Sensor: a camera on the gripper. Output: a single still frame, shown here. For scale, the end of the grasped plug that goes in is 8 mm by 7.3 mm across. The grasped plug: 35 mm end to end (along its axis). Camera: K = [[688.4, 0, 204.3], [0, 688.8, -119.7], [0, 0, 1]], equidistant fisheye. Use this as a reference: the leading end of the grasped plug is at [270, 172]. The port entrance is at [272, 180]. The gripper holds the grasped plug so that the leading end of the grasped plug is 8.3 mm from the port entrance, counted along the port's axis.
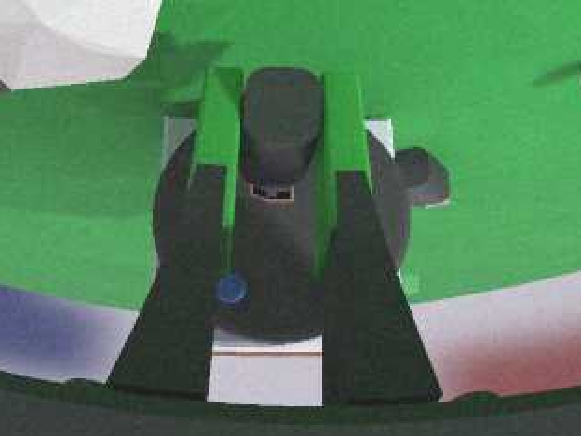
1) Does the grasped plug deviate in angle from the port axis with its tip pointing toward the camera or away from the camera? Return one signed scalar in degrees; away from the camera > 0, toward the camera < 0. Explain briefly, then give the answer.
If it were straight, the grasped plug would be seen about 17° from end-on
It's seen about 17° from end-on
Its tail end leans 17 - 17 = 0°
Answer: 0

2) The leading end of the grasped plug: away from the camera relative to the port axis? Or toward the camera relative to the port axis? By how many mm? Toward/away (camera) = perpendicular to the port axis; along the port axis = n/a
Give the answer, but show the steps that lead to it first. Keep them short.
Tip at [270, 172], port at [272, 180]
Gap along the axis ≈ 8.3 mm
Pushed straight in, it lands at [268, 183]
Its miss has a component of 4.6 px toward the camera
Scale that way ≈ 4.59 px/mm
Offset = 4.6 / 4.59 = 1.0 mm
Answer: Toward, 1.0 mm

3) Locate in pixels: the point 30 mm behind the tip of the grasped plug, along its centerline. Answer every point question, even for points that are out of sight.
[280, 116]

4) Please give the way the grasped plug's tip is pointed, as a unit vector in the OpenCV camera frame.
[0.03, 0.66, 0.75]
